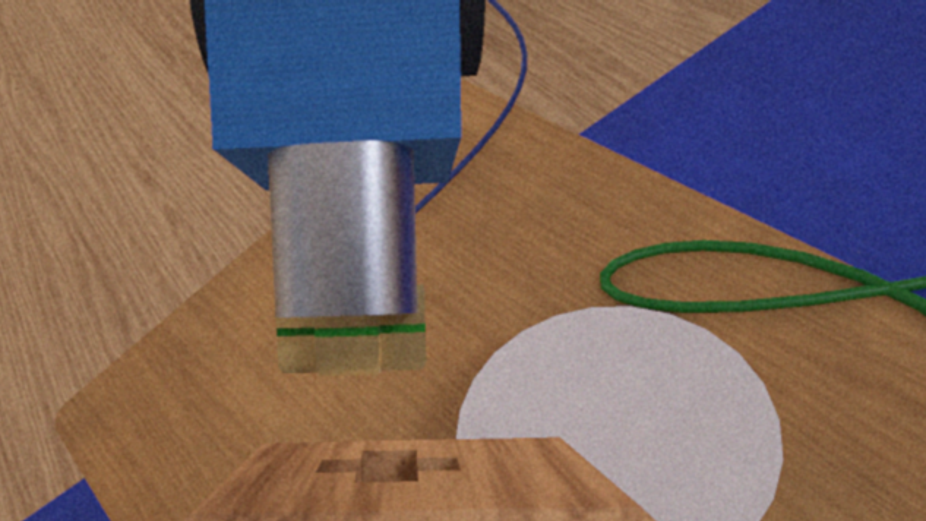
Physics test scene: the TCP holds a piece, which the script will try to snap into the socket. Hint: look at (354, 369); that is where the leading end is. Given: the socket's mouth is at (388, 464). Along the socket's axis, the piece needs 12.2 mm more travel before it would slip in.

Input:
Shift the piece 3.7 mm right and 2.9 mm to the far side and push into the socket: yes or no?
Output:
Yes. It's already straight, so go ahead.
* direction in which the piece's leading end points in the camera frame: [0.03, 0.99, 0.10]
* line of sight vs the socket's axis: 77 deg
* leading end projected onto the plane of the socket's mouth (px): (357, 471)
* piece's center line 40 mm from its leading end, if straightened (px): (342, 15)
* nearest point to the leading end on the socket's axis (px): (385, 366)
